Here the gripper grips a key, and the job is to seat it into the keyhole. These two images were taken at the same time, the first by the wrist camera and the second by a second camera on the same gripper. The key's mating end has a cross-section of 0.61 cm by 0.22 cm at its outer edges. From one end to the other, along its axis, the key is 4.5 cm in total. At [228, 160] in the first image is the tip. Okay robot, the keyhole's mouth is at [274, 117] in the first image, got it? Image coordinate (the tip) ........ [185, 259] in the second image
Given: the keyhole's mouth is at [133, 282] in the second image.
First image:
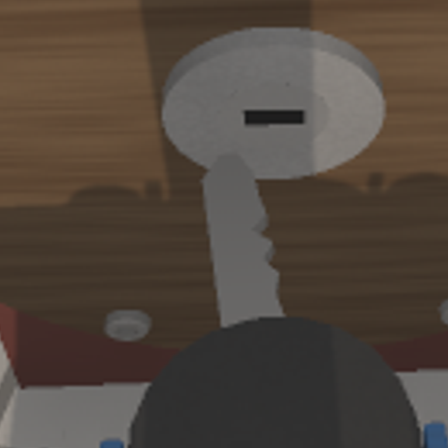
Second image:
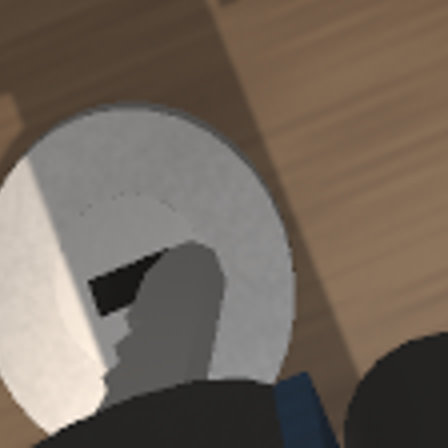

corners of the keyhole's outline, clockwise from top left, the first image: [243, 110], [304, 109], [304, 123], [244, 125]
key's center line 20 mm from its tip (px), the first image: [254, 325]
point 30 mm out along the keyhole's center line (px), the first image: [281, 384]
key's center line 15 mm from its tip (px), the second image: [155, 375]
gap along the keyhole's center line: 4.5 mm
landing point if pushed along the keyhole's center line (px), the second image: [188, 239]
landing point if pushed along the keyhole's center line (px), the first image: [228, 125]

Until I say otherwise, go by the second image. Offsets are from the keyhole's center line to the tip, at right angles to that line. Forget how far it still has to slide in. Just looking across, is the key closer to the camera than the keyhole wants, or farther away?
closer

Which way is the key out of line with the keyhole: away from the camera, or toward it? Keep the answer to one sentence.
It is out of line toward the camera.

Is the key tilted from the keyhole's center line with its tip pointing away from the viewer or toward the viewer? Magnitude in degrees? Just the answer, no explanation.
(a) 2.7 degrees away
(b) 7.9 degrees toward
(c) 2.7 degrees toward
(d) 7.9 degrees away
b

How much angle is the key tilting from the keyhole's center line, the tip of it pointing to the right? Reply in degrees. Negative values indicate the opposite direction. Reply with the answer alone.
3.9

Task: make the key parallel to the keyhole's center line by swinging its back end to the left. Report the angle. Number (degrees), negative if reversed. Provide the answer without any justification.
-3.9
